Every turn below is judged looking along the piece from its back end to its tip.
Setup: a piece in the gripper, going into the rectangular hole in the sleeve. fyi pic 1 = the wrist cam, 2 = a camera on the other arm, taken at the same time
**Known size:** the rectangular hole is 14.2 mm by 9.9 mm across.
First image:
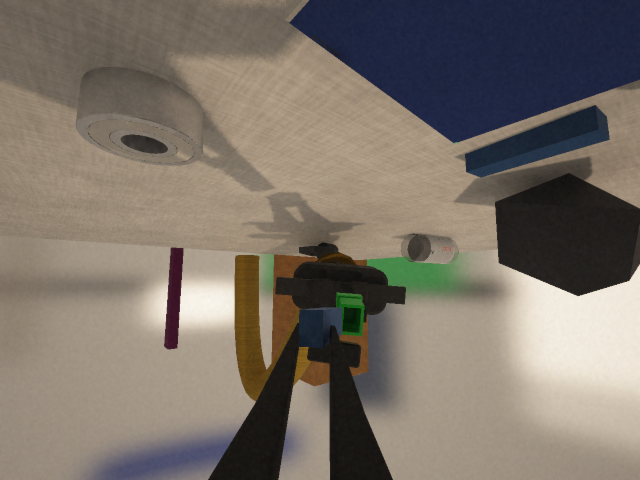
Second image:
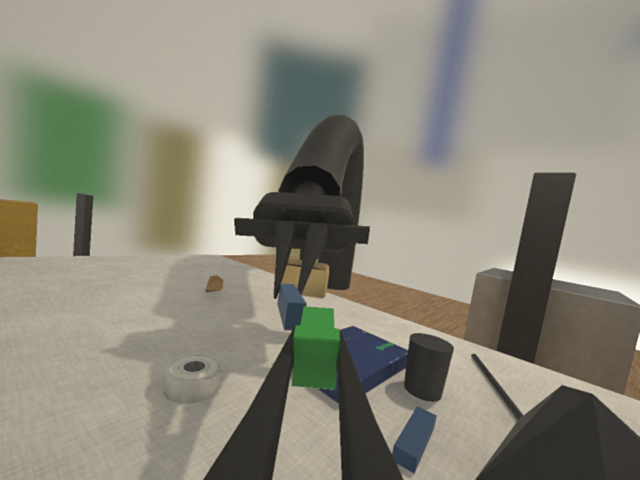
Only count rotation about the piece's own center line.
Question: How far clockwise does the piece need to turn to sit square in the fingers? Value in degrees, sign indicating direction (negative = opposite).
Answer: 4

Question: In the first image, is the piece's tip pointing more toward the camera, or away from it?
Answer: away
